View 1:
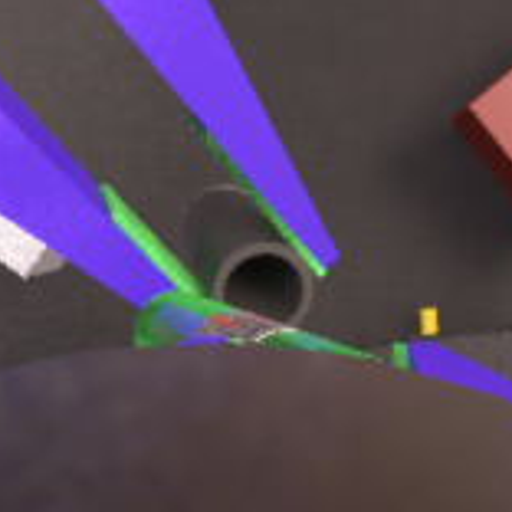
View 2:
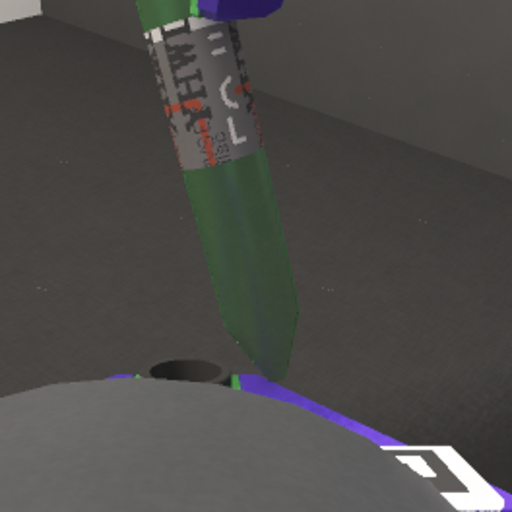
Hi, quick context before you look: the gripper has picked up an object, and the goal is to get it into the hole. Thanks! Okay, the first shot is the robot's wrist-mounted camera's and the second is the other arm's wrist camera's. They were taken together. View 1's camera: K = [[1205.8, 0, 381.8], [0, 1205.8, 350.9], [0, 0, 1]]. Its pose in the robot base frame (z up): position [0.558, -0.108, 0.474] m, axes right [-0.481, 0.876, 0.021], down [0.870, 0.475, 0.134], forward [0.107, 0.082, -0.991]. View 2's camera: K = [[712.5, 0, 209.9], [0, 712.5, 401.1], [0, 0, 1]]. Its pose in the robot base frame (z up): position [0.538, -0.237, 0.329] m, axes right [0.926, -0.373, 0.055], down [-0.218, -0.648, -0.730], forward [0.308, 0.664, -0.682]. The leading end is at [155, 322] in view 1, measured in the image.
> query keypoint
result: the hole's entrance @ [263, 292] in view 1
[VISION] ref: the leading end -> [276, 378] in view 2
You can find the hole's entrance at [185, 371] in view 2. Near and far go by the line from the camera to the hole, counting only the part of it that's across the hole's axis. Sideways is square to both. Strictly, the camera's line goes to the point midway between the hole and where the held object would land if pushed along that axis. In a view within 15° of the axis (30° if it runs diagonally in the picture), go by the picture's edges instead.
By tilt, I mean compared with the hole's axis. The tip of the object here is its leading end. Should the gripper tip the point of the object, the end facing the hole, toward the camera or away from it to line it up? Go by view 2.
Toward the camera
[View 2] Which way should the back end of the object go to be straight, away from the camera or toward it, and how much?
Away from the camera, 4 degrees.
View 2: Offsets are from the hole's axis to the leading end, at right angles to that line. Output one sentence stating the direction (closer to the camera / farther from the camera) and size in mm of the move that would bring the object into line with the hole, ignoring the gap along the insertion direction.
Move it 11 mm farther from the camera.
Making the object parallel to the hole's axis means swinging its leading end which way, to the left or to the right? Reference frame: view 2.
left
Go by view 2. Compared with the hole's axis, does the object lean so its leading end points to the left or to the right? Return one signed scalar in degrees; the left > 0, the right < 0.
-15
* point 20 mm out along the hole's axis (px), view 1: [283, 324]
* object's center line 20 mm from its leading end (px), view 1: [183, 335]
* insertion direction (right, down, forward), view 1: [-0.28, -0.36, 0.89]
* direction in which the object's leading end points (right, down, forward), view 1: [-0.44, -0.15, 0.89]
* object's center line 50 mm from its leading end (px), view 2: [221, 155]
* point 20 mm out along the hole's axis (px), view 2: [184, 290]
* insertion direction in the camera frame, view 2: [0.00, 0.93, 0.38]
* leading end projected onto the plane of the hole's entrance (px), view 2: [276, 387]
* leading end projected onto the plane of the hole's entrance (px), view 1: [154, 319]
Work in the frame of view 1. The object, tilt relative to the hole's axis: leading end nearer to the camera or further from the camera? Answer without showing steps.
further
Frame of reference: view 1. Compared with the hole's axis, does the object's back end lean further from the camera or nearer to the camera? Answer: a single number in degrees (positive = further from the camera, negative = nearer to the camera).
-8
